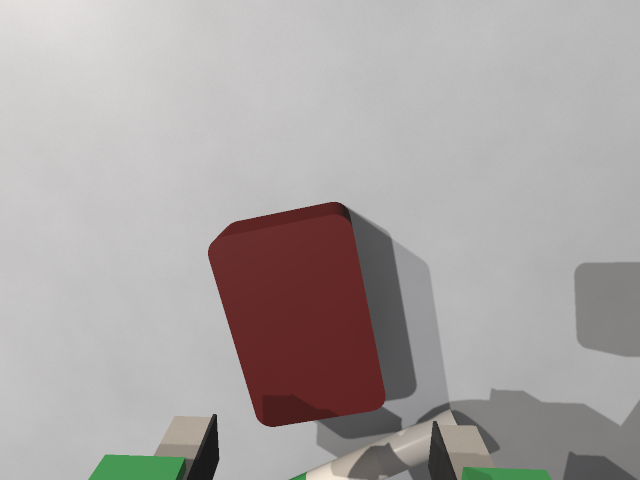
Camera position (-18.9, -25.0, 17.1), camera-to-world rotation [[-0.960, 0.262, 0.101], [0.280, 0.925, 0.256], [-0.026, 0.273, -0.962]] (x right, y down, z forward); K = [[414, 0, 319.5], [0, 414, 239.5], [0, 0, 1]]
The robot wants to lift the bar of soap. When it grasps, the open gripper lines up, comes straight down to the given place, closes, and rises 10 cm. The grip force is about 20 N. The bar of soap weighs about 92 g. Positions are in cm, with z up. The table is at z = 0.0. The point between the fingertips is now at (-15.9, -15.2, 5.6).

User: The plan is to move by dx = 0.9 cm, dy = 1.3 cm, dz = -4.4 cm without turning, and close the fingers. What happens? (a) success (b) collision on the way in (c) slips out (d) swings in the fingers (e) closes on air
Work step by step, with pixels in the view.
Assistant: Open fingertips: (235, 392) and (394, 397)
Their height above the table: 1.2 cm
Way in: clear.
The fingers overlap it by 1.3 cm from their tips.
Width at the pads: 5.5 cm
Once gripped, the pads press on it about 5° from head-on.
Weight: about 92 g
Center of mass: (303, 314), 3.9 cm horizontally from the middle of where it's gripped
The pads can hold that.
Answer: a

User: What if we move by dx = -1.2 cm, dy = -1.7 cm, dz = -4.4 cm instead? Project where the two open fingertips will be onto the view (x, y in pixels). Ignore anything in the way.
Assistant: (257, 323) and (424, 328)

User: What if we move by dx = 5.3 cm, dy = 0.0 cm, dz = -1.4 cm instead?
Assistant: (97, 440) and (282, 447)

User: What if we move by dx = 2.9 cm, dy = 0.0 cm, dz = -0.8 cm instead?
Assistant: (149, 437) and (345, 444)

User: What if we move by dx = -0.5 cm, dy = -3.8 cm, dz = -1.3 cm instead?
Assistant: (202, 316) and (411, 321)

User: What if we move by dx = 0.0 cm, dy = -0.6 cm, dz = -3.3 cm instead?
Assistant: (234, 366) and (408, 372)

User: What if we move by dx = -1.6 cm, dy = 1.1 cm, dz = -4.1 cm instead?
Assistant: (285, 381) and (449, 386)
